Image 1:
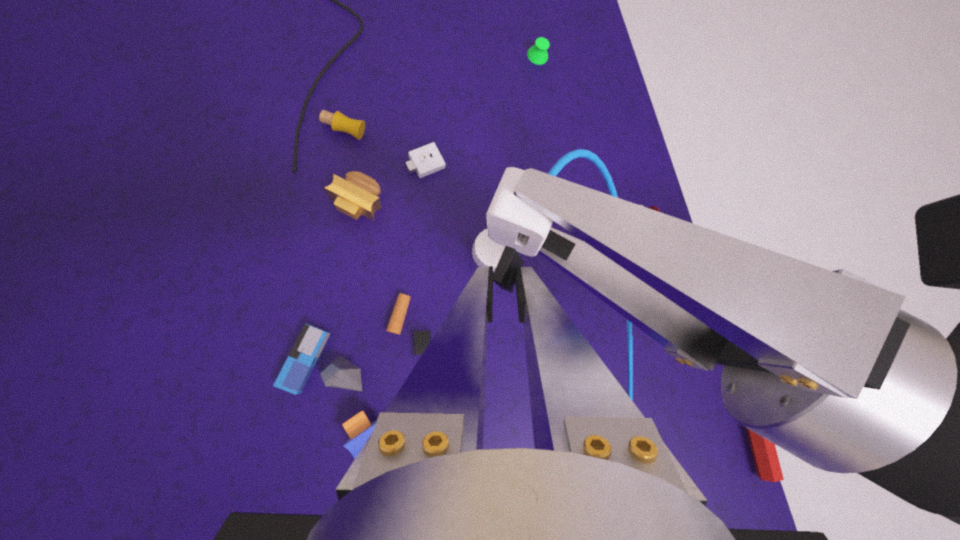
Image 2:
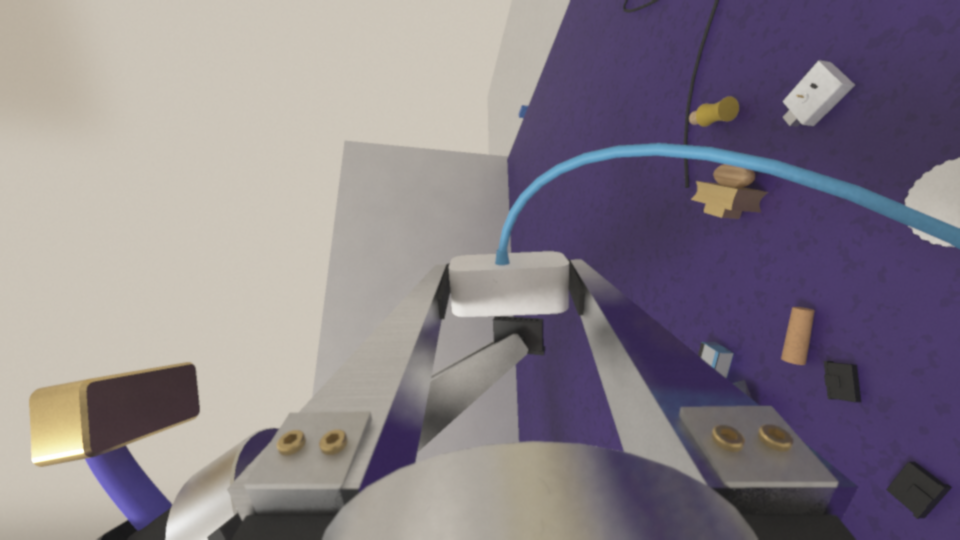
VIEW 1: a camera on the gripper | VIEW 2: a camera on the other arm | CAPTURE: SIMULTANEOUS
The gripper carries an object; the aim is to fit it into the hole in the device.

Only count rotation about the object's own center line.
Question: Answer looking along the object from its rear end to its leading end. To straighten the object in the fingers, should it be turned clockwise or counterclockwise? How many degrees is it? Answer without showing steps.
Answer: Clockwise, 14 degrees

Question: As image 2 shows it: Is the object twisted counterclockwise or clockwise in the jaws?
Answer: Clockwise

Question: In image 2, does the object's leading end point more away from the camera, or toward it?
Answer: Toward
